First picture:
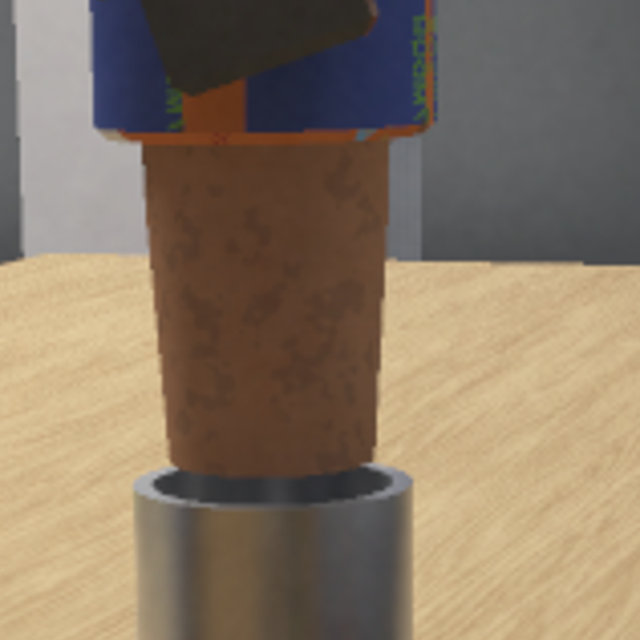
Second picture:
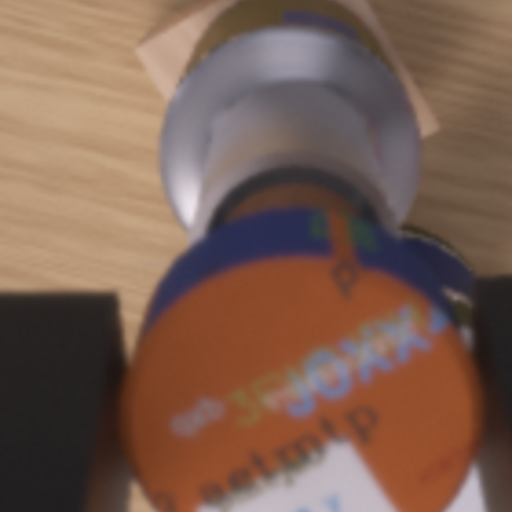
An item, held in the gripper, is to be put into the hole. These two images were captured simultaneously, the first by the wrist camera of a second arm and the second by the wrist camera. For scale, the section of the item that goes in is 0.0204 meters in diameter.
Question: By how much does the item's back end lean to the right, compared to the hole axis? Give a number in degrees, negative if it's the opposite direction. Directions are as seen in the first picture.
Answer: 0

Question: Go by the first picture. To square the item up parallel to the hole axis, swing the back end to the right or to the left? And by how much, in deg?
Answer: 0°
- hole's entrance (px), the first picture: (272, 481)
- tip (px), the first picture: (272, 458)
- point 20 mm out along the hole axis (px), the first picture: (268, 250)
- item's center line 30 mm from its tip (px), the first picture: (265, 106)
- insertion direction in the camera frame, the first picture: [0.02, 0.98, 0.20]
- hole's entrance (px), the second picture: (294, 254)
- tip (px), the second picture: (294, 259)
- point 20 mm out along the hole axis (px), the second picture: (297, 316)
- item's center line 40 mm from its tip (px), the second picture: (301, 412)
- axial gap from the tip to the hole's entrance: 2.1 mm
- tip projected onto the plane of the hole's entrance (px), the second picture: (294, 254)
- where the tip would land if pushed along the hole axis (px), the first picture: (272, 481)
